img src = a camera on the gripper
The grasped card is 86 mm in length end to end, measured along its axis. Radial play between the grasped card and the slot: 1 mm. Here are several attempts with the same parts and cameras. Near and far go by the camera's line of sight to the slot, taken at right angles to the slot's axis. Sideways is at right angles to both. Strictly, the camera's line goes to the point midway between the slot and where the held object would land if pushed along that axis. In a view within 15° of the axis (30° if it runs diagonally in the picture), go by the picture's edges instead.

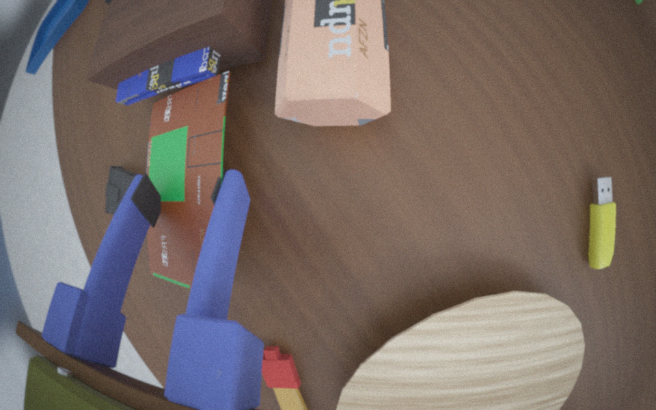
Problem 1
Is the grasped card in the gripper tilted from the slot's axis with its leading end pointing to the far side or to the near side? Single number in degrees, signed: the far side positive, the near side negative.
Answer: 1.7
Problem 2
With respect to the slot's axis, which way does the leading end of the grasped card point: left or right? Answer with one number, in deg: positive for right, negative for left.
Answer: 1.8
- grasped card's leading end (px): (185, 88)
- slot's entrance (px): (159, 89)
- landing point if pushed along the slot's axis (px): (185, 87)

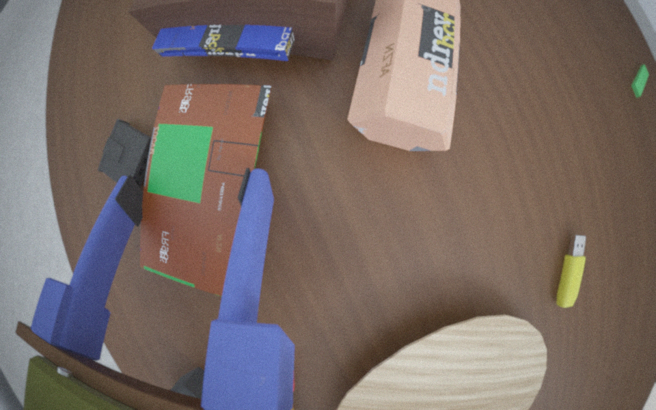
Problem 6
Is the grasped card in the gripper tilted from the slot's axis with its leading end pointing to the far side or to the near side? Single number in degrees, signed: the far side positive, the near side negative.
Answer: -0.5
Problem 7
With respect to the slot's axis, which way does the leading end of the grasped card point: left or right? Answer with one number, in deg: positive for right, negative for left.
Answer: -2.6
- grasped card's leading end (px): (212, 84)
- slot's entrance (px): (213, 51)
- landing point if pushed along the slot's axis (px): (220, 61)

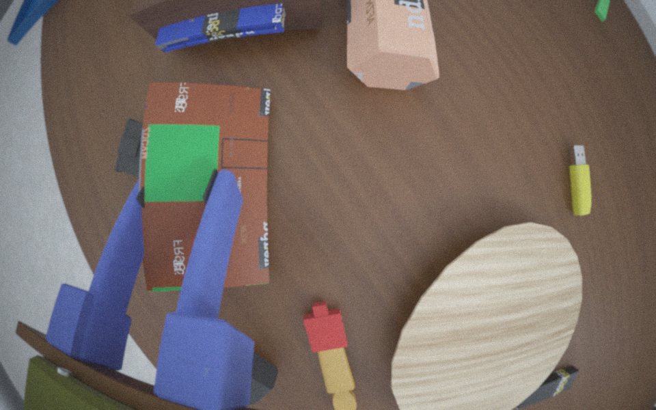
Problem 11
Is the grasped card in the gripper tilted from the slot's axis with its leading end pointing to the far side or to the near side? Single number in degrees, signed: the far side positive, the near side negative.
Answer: 0.0
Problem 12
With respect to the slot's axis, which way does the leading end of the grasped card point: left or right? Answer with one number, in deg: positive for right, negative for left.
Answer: 0.0
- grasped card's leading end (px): (209, 84)
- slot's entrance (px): (214, 36)
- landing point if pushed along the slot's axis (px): (217, 38)

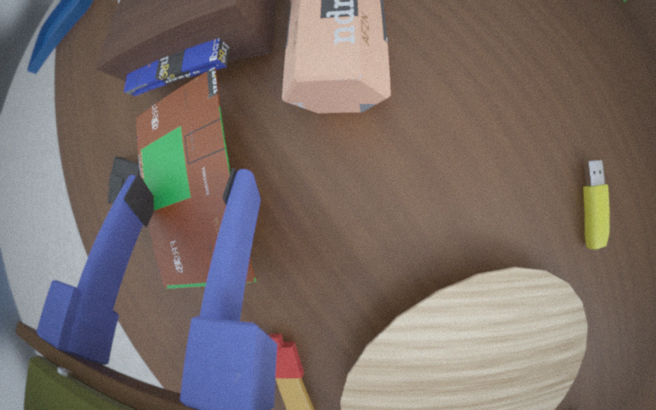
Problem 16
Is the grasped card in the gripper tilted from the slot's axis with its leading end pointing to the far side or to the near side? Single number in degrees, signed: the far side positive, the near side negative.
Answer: 8.5
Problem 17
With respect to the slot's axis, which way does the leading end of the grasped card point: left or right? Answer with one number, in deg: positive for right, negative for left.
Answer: -9.2
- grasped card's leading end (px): (170, 94)
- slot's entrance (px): (168, 79)
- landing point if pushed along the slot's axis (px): (172, 77)

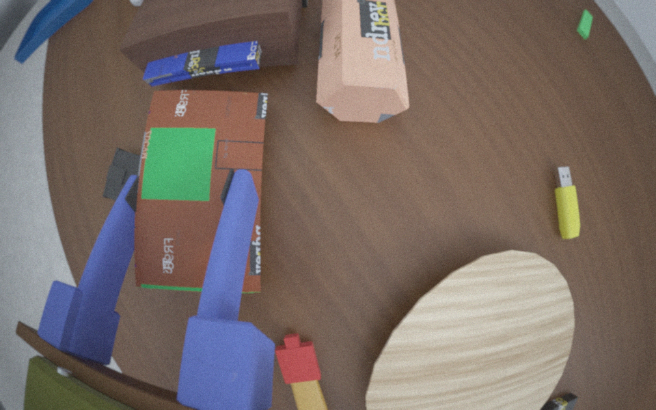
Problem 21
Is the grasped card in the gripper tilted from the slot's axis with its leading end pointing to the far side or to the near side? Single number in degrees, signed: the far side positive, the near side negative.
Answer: 0.0
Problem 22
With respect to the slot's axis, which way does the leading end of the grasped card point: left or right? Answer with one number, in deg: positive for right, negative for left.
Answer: 0.0
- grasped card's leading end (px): (208, 90)
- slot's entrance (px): (196, 72)
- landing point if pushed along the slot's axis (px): (213, 69)

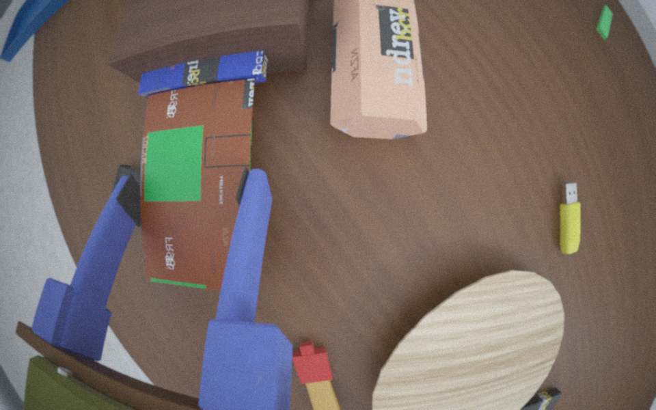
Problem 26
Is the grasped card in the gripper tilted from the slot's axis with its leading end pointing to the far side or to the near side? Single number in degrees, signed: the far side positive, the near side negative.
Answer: 0.0
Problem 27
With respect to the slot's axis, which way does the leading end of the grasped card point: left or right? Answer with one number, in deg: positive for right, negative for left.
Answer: 0.0
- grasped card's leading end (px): (196, 86)
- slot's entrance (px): (196, 86)
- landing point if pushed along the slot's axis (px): (196, 86)

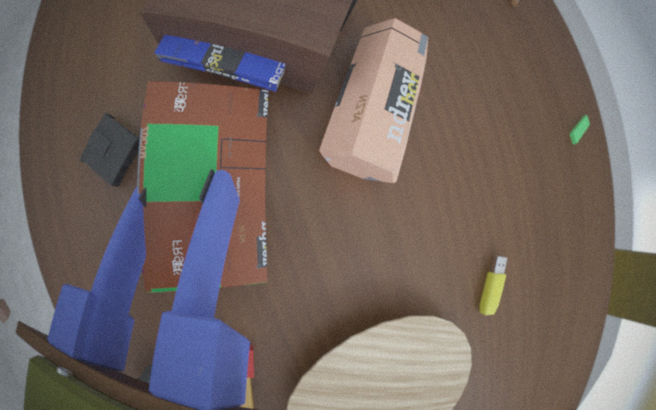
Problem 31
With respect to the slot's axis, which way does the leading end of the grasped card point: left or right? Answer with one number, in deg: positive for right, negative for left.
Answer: -16.8
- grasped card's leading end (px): (208, 84)
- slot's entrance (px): (212, 69)
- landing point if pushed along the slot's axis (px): (216, 68)

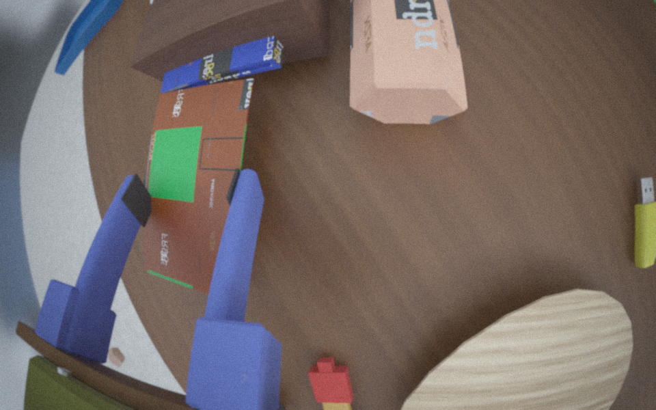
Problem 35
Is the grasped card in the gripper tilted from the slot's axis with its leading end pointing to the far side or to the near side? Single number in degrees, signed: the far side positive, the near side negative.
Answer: -3.5
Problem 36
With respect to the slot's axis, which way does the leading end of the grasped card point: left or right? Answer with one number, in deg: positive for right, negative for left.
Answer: 3.4
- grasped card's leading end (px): (200, 86)
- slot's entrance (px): (213, 79)
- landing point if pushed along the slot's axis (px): (201, 81)
